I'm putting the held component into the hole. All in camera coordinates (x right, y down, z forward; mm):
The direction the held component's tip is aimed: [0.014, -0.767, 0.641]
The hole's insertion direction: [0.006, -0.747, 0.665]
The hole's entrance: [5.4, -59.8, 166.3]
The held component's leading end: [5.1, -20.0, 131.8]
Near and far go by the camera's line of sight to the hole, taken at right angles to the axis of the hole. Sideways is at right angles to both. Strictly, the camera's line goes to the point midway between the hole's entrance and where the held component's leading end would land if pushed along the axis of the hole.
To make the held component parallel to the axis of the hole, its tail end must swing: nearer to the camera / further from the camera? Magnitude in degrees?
2 degrees nearer
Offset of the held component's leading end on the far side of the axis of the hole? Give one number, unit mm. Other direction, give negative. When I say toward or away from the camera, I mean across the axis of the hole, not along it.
0.7
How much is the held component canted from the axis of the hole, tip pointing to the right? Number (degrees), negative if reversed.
1
